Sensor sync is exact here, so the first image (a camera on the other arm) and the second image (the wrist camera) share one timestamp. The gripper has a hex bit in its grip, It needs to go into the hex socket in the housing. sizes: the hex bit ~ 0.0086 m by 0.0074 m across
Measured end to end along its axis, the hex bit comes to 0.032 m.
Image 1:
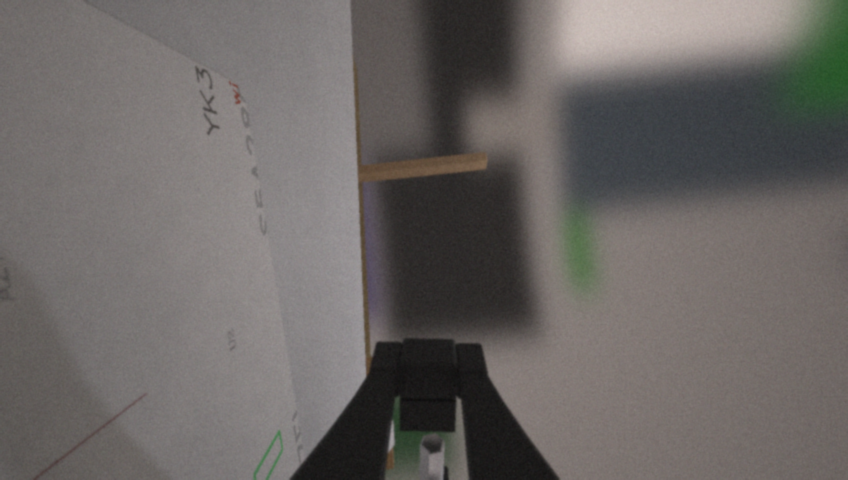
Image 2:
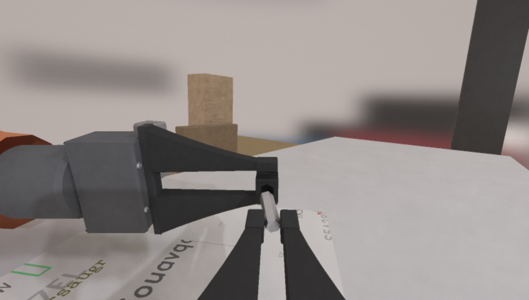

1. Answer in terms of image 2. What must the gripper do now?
Tilt the hex bit's tail end 8° left, pivoting on its leading end. Turn it 16° counterclockwise, as seen from its tail end. Shift the hex bit 1.7 mm away from the camera. Then slide it straight in.
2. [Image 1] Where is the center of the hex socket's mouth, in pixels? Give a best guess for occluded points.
[427, 415]
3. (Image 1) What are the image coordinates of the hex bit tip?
[432, 442]
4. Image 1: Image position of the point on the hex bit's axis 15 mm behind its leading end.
[431, 473]
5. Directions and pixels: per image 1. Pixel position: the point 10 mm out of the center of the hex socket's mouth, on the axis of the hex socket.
[427, 440]
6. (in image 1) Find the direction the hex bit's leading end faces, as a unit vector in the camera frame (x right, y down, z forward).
[0.01, -0.92, -0.39]
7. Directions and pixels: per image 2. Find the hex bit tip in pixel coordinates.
[266, 196]
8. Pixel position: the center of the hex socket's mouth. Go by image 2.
[266, 191]
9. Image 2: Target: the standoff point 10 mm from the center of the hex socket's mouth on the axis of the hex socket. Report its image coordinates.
[266, 198]
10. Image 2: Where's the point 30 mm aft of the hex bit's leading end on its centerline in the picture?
[272, 224]
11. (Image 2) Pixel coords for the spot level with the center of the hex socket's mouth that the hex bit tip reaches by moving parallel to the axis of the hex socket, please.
[266, 189]
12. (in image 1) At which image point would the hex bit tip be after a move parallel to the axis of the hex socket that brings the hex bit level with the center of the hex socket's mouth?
[432, 415]
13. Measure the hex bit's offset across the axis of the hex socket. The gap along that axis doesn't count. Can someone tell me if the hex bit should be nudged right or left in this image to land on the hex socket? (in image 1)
It should be nudged left.
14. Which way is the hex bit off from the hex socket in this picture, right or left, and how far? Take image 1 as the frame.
Right, 1.7 mm
